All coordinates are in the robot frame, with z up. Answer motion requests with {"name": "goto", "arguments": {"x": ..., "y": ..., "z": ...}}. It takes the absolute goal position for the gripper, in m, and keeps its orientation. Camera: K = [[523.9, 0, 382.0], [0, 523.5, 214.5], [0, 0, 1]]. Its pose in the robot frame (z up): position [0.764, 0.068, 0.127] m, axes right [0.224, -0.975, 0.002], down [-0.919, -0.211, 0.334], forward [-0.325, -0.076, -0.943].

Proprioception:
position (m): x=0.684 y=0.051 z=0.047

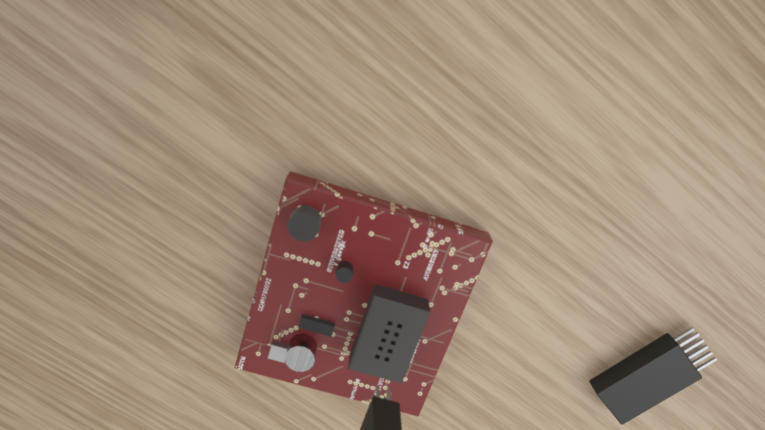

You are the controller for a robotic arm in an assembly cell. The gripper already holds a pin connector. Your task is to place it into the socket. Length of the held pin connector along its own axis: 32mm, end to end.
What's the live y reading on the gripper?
0.051
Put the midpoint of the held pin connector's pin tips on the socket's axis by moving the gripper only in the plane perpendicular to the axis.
{"name": "goto", "arguments": {"x": 0.693, "y": 0.050, "z": 0.047}}
